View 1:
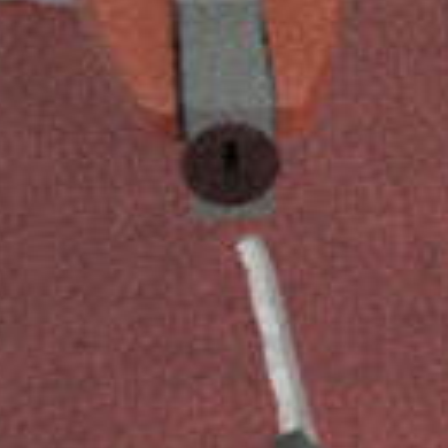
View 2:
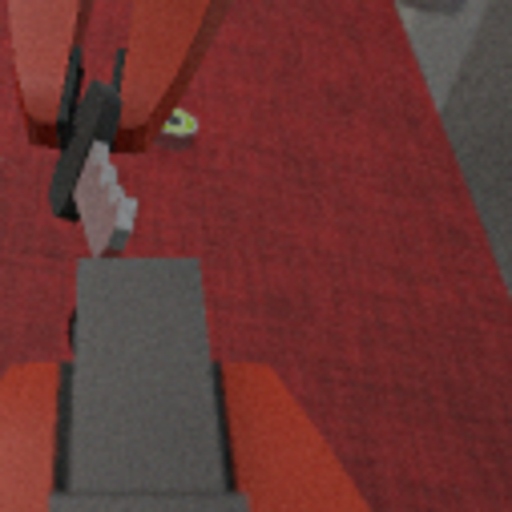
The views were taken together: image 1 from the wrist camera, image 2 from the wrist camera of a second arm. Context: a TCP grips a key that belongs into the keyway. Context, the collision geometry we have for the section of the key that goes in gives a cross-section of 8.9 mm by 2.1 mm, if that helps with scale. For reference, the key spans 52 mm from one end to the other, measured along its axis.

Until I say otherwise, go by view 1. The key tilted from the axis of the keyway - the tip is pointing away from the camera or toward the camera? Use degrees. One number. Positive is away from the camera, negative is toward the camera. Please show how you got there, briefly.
If it were straight, the key would be seen about 39° from end-on
It's seen about 55° from end-on
Its rear end leans 55 - 39 = 16° away from the camera, so its tip points toward the camera
Final answer: -16

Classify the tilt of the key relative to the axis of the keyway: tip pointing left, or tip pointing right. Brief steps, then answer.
Tip at (252, 240)
30 mm back along its center line: (298, 435)
If it were straight, that would be at (271, 402)
The difference has a component of 24.6 px right
At about 8.32 px/mm, that's 24.6 / 8.32 = 3.0 mm
Its rear end leans asin(3.0 / 30) = 6° that way, so its tip points left
Final answer: Left

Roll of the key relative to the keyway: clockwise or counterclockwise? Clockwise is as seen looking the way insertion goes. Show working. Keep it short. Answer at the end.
Across its tip, its midline runs from (245, 243) to (259, 238)
Matched to the keyway, that would run from (244, 241) to (259, 239)
So it's rolled about 22° counterclockwise
Final answer: Counterclockwise

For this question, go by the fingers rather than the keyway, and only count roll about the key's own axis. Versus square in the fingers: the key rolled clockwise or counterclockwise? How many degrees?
Counterclockwise, 19°
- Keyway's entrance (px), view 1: (230, 166)
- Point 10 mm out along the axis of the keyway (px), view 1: (235, 207)
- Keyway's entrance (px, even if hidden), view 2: (137, 333)
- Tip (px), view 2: (119, 238)
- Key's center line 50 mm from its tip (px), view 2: (78, 136)
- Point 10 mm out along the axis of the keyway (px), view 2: (135, 278)
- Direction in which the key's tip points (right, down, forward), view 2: [0.12, 0.29, -0.95]
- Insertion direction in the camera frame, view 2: [0.00, 0.53, -0.85]
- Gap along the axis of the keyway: 17.9 mm
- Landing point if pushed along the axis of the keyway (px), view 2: (120, 332)
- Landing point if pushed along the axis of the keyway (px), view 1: (243, 165)

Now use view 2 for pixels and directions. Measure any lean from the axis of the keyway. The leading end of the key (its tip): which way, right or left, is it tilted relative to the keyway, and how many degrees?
Right, 7°

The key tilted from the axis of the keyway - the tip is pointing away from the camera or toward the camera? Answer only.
Toward

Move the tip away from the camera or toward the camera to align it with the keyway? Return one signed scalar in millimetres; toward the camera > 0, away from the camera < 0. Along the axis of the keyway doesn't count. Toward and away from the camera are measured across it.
-0.2
